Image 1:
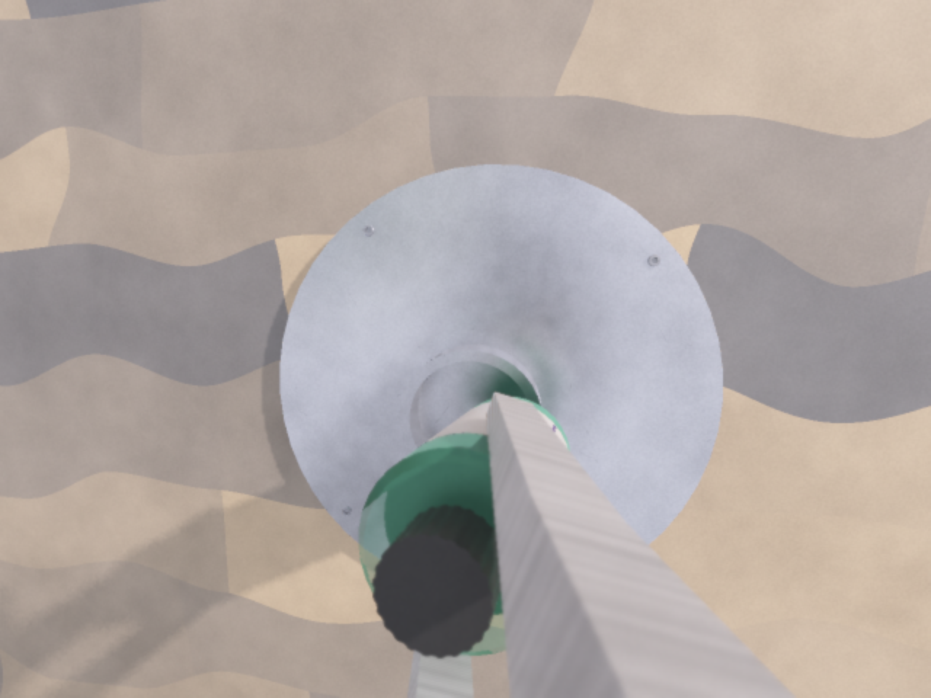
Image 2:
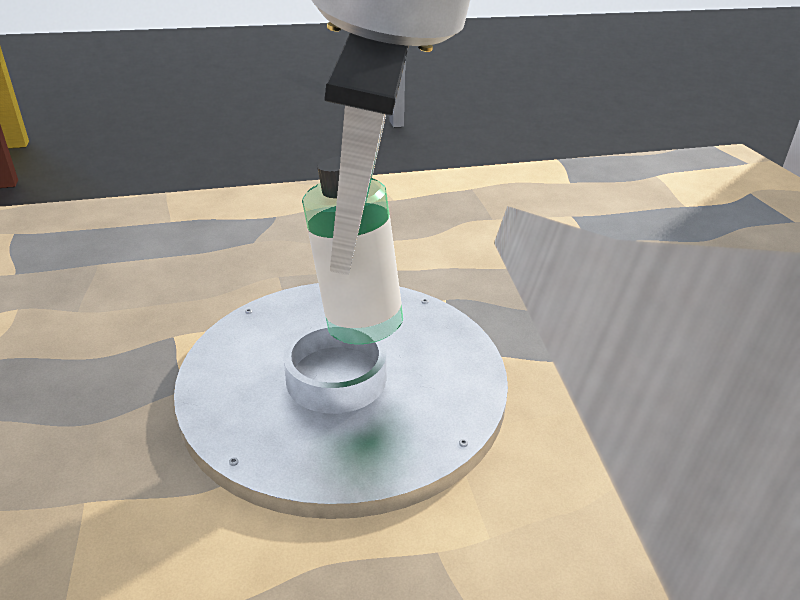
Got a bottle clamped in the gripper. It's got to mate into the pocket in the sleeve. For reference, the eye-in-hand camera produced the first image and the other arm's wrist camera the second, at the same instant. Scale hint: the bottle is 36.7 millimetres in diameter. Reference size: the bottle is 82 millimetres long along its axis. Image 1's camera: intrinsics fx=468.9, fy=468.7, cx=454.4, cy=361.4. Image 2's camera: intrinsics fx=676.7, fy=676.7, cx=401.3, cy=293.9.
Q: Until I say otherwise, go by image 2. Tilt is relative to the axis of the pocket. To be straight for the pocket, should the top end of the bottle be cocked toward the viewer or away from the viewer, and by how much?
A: Toward the viewer, 4.4°
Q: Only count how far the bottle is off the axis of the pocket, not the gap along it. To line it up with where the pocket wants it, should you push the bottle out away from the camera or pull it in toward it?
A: Push out
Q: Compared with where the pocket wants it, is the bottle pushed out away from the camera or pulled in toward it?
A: Pulled in
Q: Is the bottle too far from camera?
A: No
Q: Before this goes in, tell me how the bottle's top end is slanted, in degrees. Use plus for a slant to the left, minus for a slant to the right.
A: +7.4°
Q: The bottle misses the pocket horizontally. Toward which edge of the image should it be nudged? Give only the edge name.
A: left
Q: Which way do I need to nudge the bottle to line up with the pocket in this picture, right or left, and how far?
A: Left, 15 mm
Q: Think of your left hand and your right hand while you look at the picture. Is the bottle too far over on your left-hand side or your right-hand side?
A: It's too far over on the right-hand side.
